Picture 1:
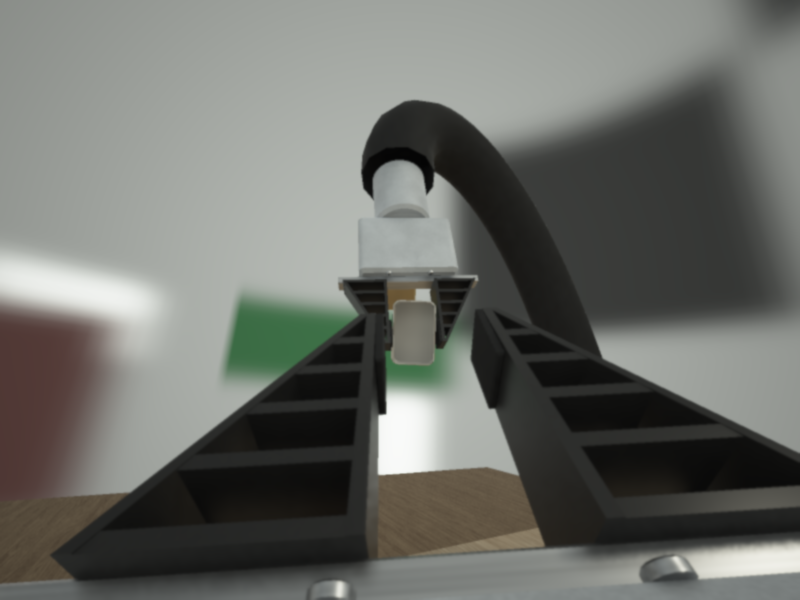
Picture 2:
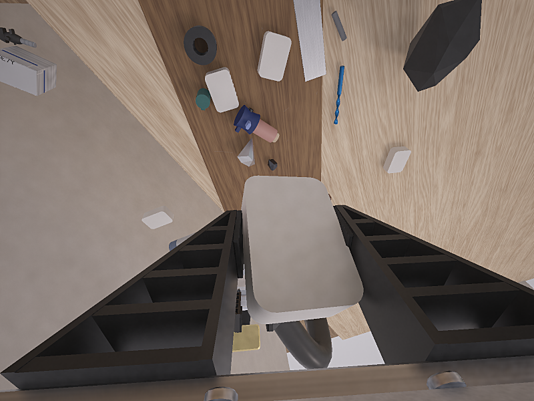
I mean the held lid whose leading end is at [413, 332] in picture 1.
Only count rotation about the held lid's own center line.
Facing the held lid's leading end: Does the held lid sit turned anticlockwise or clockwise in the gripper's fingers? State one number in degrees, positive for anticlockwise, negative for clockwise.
-4
